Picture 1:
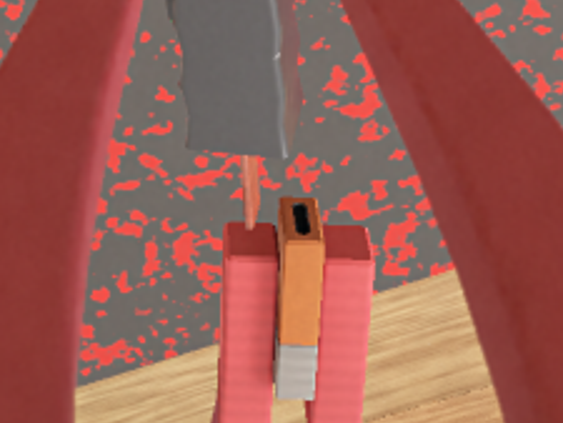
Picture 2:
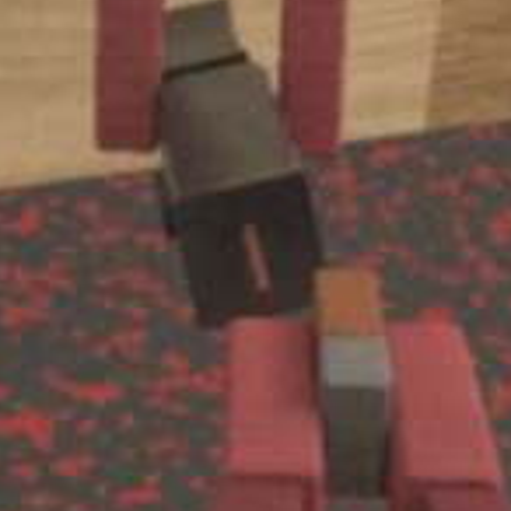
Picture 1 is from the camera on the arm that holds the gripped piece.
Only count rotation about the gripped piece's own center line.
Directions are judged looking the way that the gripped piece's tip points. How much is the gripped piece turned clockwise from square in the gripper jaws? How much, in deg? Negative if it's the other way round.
13.6
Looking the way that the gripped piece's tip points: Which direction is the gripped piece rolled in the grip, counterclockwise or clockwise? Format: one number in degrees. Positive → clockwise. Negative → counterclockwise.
13.6
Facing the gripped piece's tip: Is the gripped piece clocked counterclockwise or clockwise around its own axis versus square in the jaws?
counterclockwise
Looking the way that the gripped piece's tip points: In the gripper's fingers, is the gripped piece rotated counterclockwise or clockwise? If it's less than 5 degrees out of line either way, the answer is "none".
clockwise
